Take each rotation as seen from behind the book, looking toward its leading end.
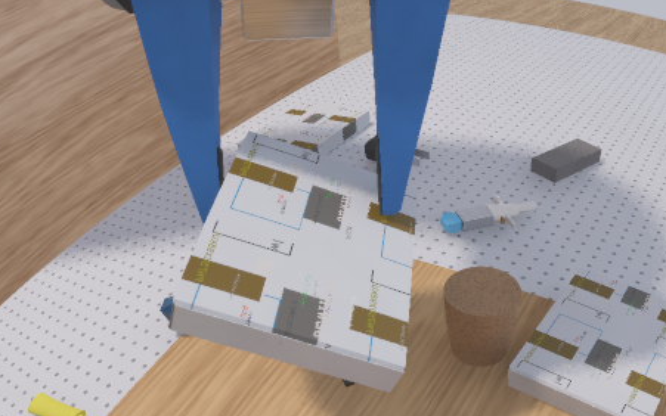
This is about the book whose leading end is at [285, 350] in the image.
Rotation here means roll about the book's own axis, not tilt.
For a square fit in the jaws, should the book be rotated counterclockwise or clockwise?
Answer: Clockwise
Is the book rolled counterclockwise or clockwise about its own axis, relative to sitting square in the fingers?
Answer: Counterclockwise
